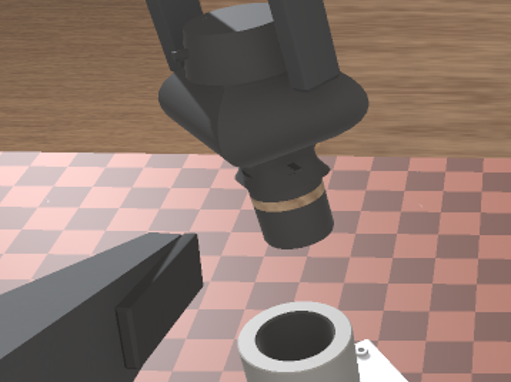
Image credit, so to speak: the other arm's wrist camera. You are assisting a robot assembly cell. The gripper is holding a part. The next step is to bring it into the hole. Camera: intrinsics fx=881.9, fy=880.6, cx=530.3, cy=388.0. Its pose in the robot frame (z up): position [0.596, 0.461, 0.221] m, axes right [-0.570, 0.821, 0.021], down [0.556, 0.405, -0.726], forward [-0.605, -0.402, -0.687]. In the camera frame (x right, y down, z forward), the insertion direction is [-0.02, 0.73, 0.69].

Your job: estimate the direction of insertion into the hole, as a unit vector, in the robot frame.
[0.00, 0.00, -1.00]
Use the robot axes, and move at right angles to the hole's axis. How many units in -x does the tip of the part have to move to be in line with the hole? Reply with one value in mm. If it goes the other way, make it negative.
-13.5
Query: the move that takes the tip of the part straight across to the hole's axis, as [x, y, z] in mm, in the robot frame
[13.5, 6.6, 0.0]
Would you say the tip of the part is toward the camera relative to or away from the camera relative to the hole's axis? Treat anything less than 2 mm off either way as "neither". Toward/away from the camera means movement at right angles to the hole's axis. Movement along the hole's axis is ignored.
away
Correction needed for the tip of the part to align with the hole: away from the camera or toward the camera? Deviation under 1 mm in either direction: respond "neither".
toward
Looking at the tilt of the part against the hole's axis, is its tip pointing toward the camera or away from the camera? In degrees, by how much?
7° toward
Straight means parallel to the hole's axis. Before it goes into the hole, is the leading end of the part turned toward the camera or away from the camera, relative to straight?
toward
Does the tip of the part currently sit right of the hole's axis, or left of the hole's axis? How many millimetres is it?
6.6 mm right
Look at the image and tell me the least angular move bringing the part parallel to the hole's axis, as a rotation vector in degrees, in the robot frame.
[-9, 0, 0]
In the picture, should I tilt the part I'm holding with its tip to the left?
Yes
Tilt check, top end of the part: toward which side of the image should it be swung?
Right
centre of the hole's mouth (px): x=295, y=335
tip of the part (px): x=299, y=232
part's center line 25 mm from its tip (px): x=273, y=145
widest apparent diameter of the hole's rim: 76 px
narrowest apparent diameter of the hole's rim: 46 px
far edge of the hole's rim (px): x=291, y=312
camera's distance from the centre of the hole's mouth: 25.6 cm
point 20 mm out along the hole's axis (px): x=283, y=277
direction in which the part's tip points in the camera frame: [0.10, 0.78, 0.62]
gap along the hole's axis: 24.2 mm
